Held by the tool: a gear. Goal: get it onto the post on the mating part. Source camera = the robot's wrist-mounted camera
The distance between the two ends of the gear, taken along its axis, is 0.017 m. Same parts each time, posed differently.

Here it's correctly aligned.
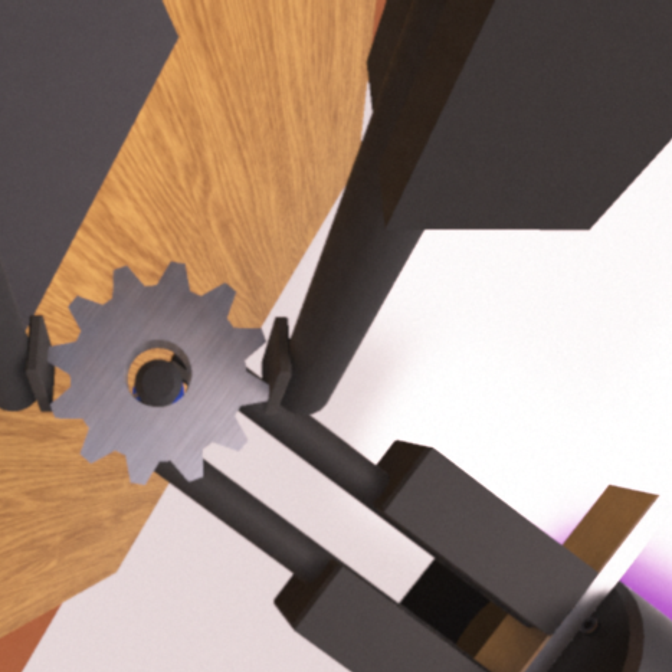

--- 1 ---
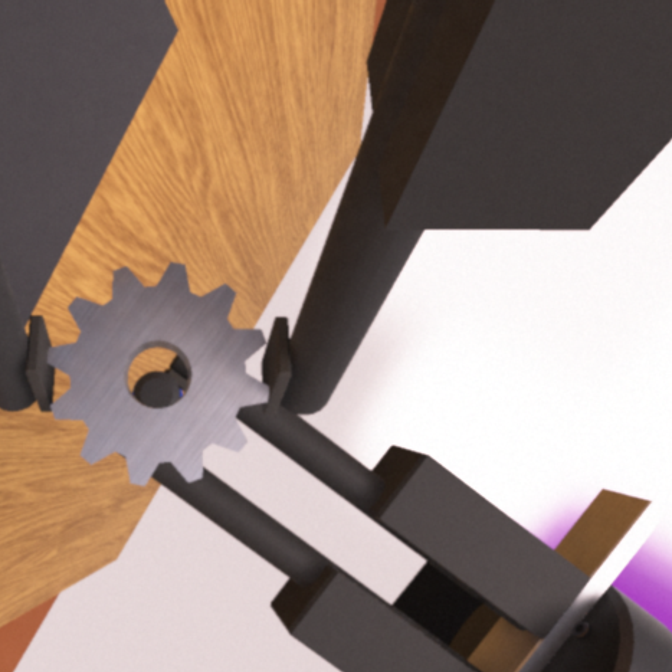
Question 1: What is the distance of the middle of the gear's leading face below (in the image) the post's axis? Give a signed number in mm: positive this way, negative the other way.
-3.1
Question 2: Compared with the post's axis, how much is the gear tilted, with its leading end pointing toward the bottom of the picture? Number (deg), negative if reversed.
0
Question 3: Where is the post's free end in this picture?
(156, 394)

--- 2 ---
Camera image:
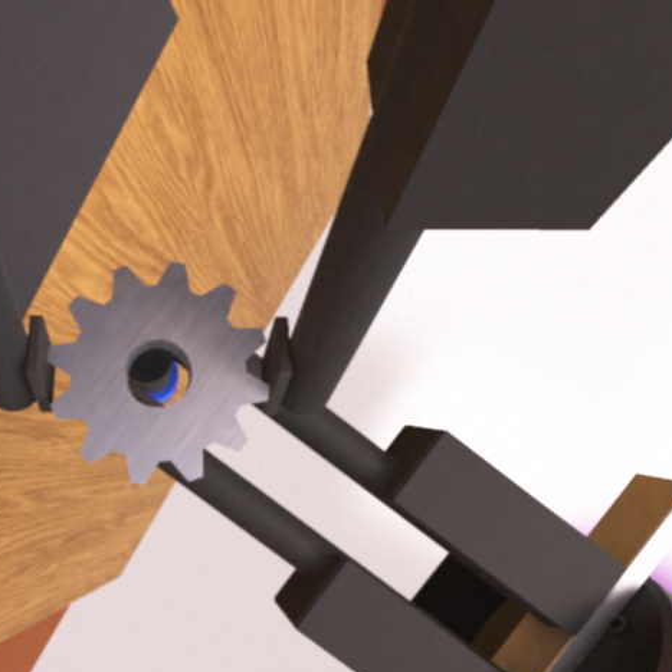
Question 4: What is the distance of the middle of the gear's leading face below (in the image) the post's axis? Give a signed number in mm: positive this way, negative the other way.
+4.7
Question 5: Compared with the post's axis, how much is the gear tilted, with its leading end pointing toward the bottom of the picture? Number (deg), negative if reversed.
0
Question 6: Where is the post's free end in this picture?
(146, 356)

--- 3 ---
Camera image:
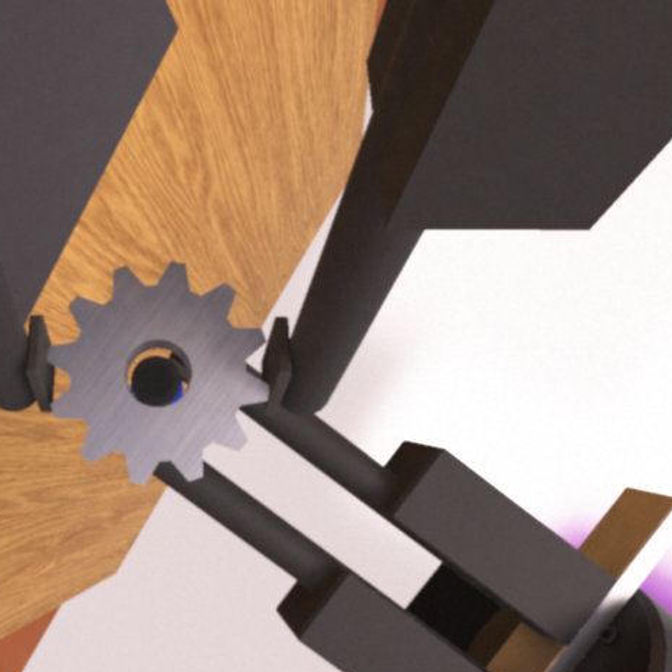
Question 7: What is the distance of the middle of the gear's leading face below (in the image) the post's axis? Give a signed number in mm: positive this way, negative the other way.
0.0
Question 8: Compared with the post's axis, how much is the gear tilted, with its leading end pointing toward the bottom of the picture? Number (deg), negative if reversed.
0
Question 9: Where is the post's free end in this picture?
(155, 380)

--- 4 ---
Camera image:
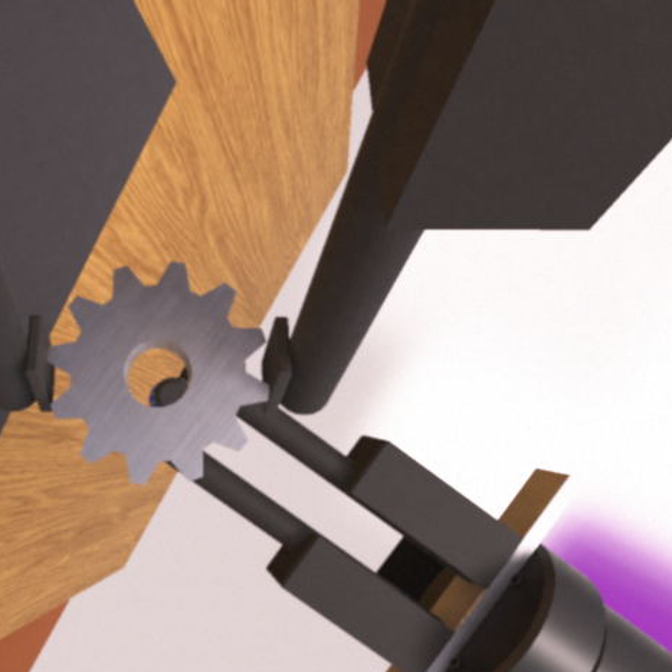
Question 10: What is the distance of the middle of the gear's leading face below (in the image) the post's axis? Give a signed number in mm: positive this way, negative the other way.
-1.2
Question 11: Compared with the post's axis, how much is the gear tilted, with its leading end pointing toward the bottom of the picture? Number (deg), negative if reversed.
0
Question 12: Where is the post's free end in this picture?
(172, 395)

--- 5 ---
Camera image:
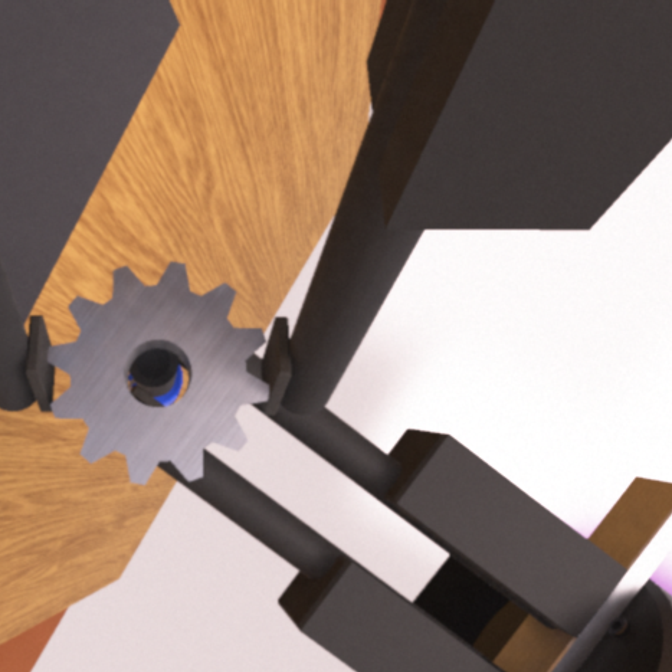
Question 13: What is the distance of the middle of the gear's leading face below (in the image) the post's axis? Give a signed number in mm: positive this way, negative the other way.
+3.9
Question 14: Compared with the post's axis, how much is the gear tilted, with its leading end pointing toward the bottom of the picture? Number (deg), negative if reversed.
-1
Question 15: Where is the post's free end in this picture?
(152, 360)

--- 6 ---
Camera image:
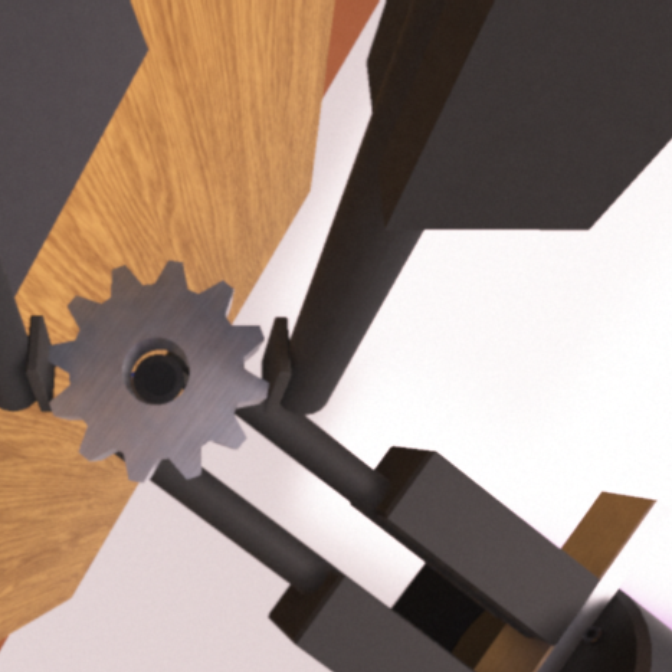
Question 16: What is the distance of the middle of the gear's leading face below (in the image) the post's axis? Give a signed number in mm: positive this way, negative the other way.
+0.7
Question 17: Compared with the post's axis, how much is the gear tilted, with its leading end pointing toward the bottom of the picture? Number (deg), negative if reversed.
0
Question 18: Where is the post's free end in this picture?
(159, 378)

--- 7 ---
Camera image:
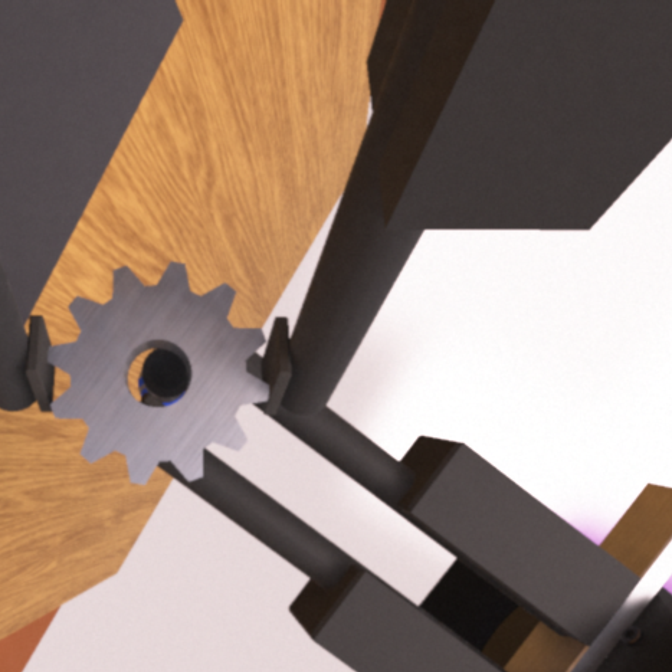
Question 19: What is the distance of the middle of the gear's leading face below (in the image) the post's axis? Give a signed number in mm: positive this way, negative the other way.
+1.6
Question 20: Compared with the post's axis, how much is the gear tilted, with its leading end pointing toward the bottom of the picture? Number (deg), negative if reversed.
0
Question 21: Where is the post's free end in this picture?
(167, 371)
